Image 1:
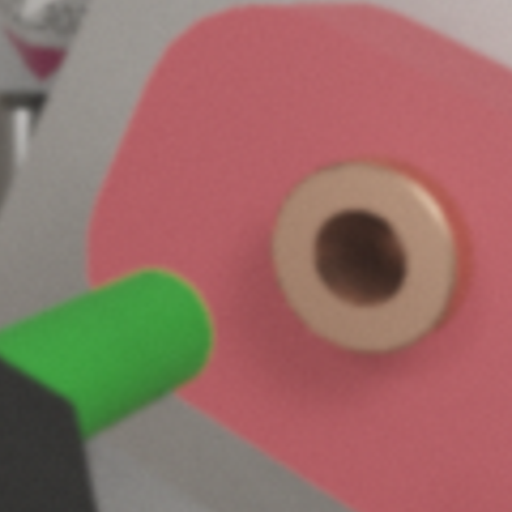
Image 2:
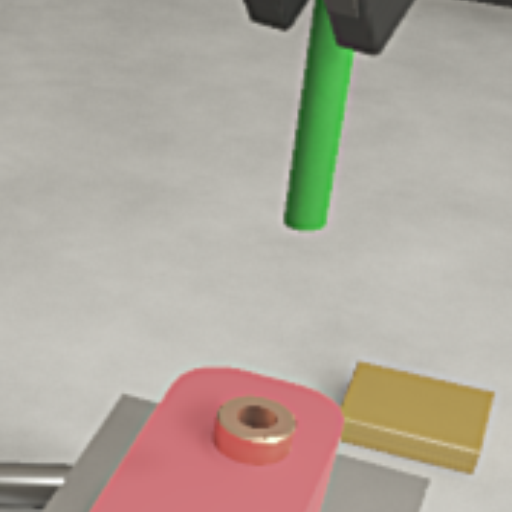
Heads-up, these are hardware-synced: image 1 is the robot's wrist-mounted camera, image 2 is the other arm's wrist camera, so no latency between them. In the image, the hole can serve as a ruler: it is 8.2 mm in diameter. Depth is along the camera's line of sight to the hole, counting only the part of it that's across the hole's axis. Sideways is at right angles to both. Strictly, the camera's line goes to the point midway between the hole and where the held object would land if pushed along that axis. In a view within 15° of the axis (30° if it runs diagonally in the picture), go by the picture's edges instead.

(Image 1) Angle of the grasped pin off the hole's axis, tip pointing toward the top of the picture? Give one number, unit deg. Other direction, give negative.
1
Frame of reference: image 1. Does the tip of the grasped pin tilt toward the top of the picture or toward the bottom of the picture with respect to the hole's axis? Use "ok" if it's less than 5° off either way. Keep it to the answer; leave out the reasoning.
ok
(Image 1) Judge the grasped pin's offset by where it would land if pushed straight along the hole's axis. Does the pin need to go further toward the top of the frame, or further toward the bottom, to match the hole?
Further toward the bottom
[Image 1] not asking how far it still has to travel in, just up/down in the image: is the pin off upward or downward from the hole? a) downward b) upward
b
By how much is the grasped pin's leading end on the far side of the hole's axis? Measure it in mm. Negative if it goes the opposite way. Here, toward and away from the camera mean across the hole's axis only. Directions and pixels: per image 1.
0.4
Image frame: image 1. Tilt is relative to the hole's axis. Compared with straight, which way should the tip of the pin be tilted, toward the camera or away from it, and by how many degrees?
Away from the camera, 4°
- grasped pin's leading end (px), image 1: x=158, y=328
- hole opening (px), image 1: x=360, y=257
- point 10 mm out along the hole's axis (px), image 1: x=325, y=272
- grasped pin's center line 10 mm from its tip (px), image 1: x=91, y=361
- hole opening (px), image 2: x=256, y=417
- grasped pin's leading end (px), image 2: x=304, y=222
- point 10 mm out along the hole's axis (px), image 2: x=266, y=377
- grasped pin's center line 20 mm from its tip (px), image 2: x=320, y=118
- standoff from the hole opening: 44.5 mm
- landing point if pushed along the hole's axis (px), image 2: x=259, y=415
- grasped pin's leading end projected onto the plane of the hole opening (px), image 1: x=350, y=248
